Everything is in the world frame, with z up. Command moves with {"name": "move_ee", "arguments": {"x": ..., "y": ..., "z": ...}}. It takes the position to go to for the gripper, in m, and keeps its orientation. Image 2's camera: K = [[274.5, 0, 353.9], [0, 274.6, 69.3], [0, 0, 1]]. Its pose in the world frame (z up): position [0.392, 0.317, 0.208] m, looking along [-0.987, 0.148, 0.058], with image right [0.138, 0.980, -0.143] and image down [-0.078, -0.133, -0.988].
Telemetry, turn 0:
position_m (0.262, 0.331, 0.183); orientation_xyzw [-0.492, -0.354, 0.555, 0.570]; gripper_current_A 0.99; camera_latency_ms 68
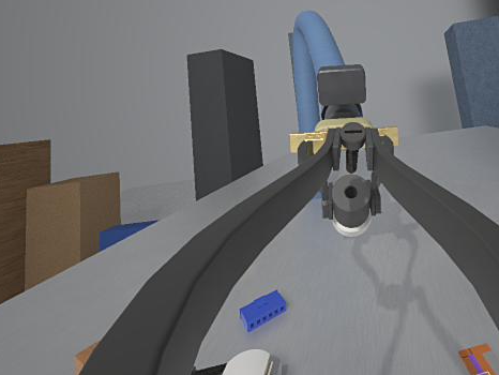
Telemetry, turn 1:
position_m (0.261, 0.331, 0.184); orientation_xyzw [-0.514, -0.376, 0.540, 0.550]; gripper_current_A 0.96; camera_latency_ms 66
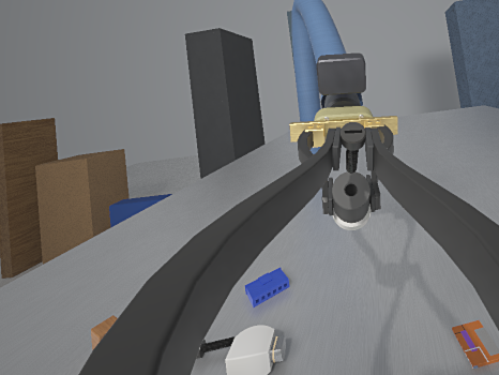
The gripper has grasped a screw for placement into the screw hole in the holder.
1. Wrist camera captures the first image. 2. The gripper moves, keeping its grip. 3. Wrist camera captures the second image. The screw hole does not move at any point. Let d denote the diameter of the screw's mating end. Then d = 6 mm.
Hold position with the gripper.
{"name": "move_ee", "arguments": {"x": 0.261, "y": 0.331, "z": 0.184}}

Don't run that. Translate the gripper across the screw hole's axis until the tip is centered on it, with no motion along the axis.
{"name": "move_ee", "arguments": {"x": 0.263, "y": 0.330, "z": 0.182}}

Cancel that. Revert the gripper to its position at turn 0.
{"name": "move_ee", "arguments": {"x": 0.262, "y": 0.331, "z": 0.183}}
